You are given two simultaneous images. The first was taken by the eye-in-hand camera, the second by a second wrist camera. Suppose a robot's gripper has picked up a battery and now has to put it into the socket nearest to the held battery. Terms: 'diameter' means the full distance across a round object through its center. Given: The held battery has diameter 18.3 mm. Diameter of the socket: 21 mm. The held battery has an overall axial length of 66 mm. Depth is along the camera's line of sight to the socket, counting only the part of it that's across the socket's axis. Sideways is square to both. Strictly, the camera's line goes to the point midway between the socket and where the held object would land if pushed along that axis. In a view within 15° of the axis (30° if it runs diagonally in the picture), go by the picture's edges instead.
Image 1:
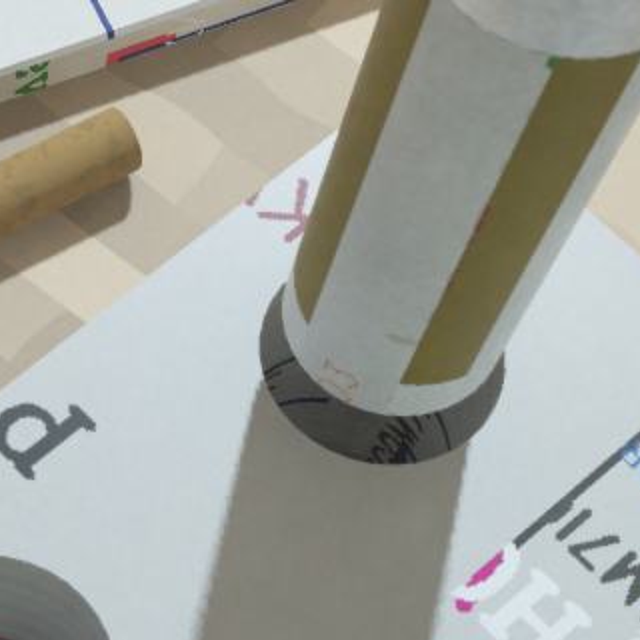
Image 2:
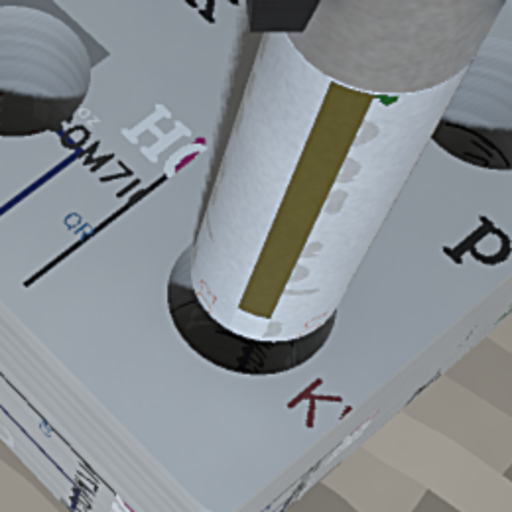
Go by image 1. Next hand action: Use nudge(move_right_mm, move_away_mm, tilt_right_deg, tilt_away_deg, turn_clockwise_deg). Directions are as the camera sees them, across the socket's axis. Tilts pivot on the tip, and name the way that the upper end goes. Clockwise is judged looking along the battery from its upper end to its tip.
nudge(0.4, 0.2, 0, 0, 0)

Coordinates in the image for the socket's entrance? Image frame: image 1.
(382, 353)

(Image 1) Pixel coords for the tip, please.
(392, 318)

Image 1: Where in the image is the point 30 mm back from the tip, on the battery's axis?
(488, 105)

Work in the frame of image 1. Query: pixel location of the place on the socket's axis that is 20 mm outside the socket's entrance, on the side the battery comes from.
(437, 229)

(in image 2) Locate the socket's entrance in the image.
(251, 298)

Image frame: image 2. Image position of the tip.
(266, 274)

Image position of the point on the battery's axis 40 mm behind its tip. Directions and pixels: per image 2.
(357, 64)

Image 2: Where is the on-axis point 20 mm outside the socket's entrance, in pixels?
(289, 213)

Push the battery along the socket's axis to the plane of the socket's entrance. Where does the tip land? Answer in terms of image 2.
(255, 298)

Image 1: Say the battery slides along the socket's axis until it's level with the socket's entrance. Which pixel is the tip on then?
(376, 353)
